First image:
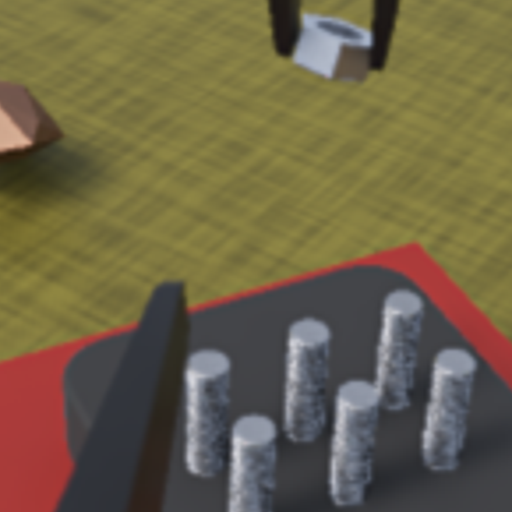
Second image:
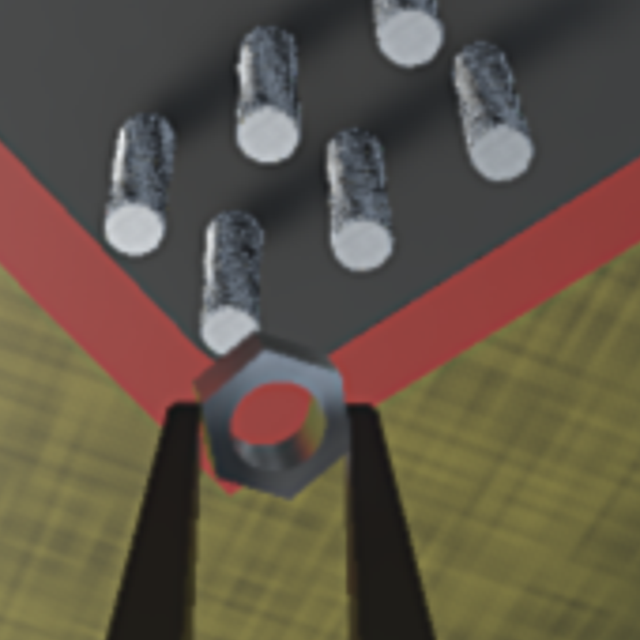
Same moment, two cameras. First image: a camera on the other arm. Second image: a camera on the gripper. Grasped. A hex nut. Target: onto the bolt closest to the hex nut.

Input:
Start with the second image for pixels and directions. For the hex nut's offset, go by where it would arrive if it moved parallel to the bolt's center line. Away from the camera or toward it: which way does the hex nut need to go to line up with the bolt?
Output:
away

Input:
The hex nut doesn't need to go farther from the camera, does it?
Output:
Yes, it does.

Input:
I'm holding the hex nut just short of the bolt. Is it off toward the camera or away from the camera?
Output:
It's off toward the camera.

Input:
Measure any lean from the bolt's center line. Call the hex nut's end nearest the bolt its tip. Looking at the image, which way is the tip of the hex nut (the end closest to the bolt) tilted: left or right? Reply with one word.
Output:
left

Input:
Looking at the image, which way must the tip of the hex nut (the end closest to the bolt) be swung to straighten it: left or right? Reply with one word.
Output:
right

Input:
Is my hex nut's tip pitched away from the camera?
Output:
Yes.

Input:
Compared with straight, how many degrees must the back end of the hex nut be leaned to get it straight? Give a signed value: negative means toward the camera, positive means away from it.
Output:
+16°
